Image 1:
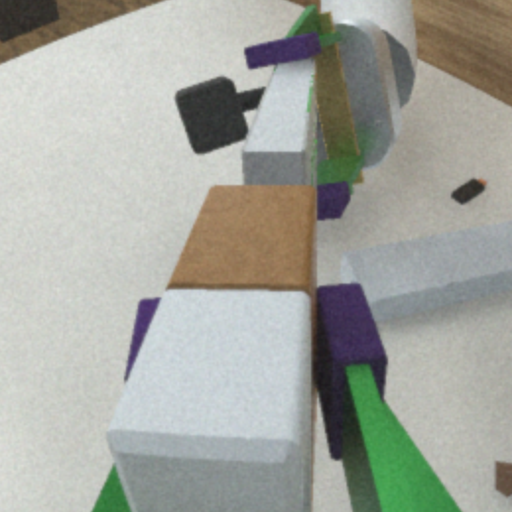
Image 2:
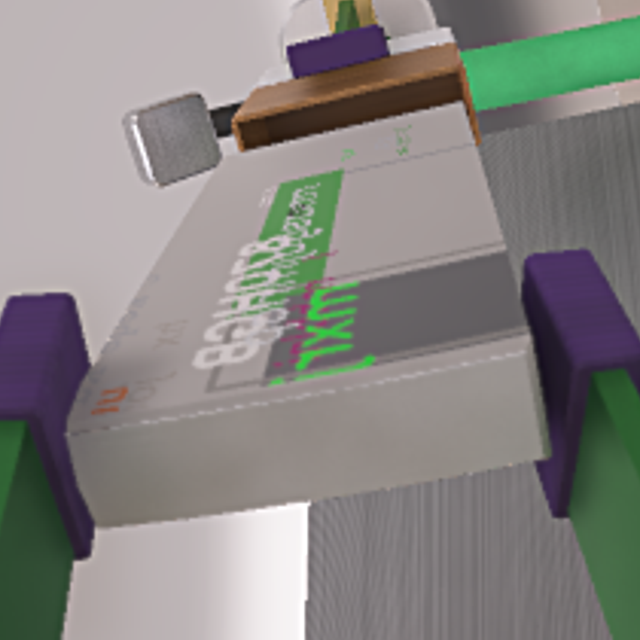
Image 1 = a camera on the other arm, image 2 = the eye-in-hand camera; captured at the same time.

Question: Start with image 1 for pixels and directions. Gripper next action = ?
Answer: It's lined up and straight, so slide it straight in.
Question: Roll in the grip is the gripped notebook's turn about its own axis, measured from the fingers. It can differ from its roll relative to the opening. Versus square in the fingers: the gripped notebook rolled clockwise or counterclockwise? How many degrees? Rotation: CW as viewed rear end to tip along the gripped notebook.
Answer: counterclockwise, 11°
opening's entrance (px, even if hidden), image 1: (268, 309)
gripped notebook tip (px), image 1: (277, 250)
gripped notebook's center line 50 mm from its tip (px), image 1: (288, 178)
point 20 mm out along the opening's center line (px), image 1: (276, 265)
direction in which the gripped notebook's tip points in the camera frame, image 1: [-0.08, 0.51, -0.86]
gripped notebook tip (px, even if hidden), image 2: (349, 160)
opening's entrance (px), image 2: (355, 131)
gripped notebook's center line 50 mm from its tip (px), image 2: (336, 238)
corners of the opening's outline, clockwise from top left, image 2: (236, 123), (459, 70), (475, 141), (256, 190)
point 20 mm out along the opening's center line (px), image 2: (351, 152)
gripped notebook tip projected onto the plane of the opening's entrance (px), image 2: (355, 130)
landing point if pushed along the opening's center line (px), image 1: (267, 310)
